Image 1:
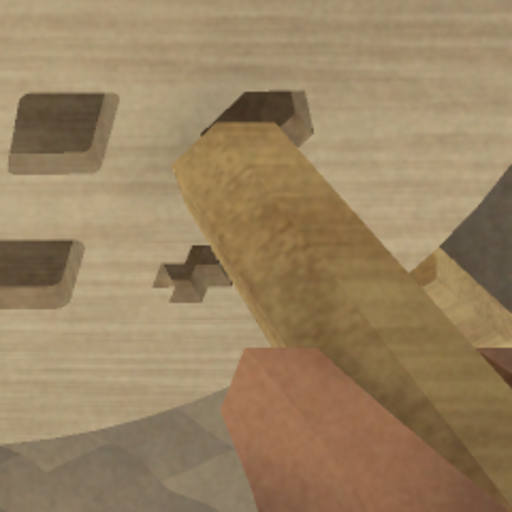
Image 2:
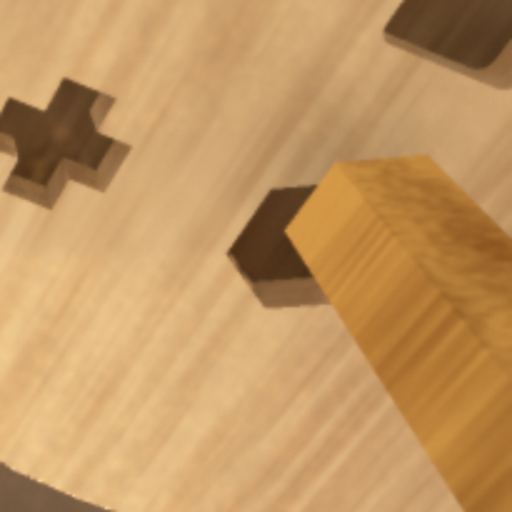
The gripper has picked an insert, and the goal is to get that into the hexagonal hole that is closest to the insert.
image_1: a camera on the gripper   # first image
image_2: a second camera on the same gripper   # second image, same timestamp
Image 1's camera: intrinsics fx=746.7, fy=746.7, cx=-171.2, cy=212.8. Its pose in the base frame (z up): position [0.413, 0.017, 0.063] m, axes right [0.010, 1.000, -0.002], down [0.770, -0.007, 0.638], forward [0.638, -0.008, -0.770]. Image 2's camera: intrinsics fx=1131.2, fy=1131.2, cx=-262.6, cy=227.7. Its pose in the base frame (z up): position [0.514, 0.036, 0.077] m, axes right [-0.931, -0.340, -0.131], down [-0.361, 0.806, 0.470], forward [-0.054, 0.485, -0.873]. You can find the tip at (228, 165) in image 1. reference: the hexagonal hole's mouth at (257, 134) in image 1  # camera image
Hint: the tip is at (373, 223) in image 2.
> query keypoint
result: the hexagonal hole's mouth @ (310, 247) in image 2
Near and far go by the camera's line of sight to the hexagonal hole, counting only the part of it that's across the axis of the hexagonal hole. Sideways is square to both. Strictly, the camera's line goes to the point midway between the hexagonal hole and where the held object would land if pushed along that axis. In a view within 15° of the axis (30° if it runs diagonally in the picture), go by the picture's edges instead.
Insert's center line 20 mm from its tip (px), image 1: (318, 289)
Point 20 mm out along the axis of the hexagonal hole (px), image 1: (346, 247)
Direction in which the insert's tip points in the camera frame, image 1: [0.00, -0.62, 0.78]
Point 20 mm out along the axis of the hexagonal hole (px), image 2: (400, 387)
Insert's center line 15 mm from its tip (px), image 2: (458, 331)
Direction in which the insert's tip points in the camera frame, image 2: [0.11, -0.48, 0.87]
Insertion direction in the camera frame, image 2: [0.13, -0.47, 0.87]
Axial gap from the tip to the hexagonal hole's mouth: 5.8 mm
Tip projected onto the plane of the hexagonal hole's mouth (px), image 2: (348, 190)
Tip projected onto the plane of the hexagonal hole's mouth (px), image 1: (208, 136)
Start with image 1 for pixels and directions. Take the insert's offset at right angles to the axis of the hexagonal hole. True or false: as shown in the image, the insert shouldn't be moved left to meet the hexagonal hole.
True
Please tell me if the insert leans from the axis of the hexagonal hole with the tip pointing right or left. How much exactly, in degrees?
0.9° left
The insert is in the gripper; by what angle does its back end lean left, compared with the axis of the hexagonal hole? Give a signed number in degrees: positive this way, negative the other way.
-0.9
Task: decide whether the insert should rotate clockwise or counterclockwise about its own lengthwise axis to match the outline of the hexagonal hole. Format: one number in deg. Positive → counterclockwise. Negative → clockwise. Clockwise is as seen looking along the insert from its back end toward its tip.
0.7
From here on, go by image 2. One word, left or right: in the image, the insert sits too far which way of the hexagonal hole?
right
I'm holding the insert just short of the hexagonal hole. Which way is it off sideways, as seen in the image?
Right.
